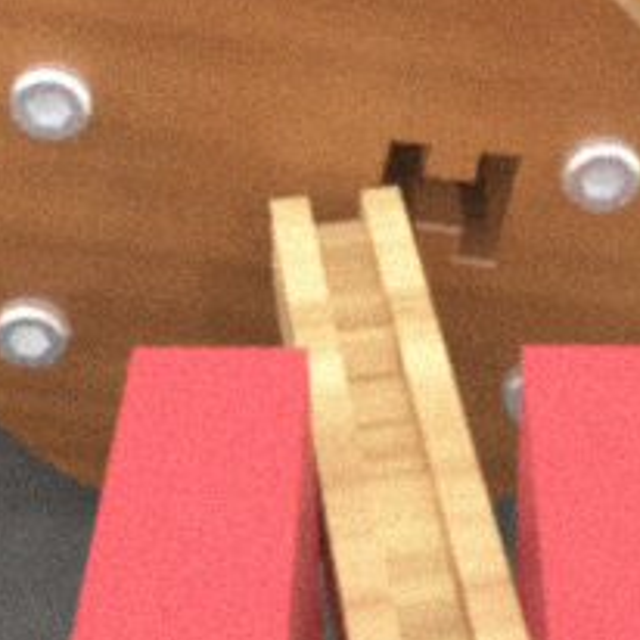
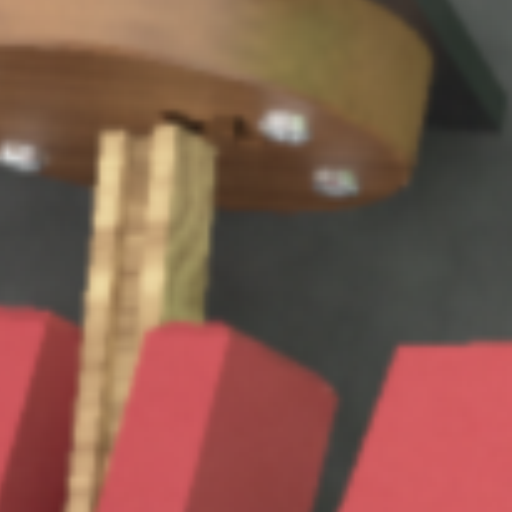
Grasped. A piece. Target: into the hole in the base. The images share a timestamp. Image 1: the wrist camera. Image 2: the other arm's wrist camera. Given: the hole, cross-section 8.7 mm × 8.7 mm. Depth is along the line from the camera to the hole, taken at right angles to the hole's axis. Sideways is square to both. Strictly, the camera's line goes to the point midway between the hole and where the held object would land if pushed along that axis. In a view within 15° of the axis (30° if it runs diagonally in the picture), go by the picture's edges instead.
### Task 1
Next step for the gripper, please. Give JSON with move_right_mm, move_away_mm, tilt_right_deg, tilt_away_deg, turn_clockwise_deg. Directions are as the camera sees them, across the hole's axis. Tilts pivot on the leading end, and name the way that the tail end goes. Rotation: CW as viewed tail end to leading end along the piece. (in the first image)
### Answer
{"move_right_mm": 7.3, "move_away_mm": -2.2, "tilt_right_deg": -8, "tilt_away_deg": -2, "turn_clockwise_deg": 11}
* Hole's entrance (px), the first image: [443, 204]
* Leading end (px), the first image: [335, 244]
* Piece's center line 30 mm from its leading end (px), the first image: [417, 604]
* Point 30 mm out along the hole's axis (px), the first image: [476, 547]
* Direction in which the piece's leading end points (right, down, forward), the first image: [-0.16, -0.53, 0.84]
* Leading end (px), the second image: [159, 141]
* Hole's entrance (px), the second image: [211, 127]
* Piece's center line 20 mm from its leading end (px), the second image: [144, 326]
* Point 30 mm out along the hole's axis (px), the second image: [146, 412]
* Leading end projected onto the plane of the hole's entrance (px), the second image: [161, 133]
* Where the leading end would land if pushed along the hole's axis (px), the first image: [335, 236]
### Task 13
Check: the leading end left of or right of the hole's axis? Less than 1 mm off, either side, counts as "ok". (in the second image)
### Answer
Left
